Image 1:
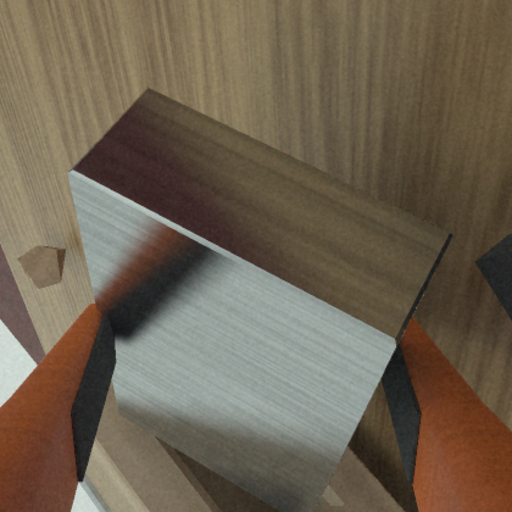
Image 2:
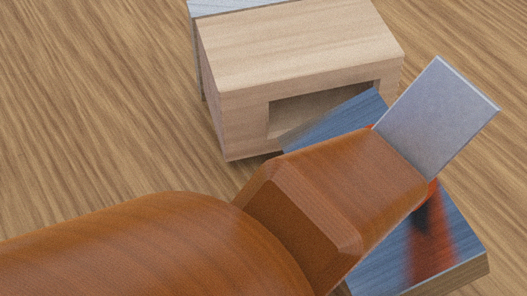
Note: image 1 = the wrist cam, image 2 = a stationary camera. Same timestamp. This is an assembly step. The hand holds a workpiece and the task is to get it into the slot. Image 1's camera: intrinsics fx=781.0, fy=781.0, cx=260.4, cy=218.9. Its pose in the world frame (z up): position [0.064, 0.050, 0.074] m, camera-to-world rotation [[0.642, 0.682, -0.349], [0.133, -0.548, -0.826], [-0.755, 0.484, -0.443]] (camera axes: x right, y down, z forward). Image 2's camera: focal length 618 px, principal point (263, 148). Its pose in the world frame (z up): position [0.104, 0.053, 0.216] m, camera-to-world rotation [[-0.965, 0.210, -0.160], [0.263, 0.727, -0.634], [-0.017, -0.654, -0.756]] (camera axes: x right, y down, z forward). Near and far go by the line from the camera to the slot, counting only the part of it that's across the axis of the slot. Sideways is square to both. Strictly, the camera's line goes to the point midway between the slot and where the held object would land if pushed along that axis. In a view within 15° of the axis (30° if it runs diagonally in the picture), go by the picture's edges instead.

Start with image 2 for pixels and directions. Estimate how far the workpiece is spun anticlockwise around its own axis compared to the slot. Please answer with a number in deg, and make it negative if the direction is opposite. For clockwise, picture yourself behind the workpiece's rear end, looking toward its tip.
20
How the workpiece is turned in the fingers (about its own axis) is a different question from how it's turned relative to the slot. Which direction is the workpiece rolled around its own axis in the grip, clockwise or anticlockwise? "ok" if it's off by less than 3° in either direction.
clockwise
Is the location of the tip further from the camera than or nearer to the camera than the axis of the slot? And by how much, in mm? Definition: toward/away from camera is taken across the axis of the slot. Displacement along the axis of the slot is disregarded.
0.5 mm nearer
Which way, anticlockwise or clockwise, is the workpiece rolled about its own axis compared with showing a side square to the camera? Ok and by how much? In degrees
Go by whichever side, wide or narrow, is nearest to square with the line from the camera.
3° clockwise
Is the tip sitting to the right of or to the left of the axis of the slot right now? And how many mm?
0.5 mm right
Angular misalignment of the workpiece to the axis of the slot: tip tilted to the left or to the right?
left
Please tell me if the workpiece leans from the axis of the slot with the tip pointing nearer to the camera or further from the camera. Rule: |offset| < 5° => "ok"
ok
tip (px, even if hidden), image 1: (231, 434)
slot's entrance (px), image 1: (230, 446)
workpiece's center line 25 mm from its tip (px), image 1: (237, 387)
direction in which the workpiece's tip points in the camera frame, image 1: [-0.07, 0.56, 0.82]
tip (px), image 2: (330, 123)
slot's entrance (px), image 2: (322, 109)
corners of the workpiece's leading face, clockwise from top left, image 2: (277, 136), (372, 86), (381, 111), (290, 158)
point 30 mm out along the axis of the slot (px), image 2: (347, 162)
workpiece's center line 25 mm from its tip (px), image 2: (354, 166)
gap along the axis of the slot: 9.2 mm
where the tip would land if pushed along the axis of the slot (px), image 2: (323, 108)
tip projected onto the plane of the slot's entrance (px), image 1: (227, 447)
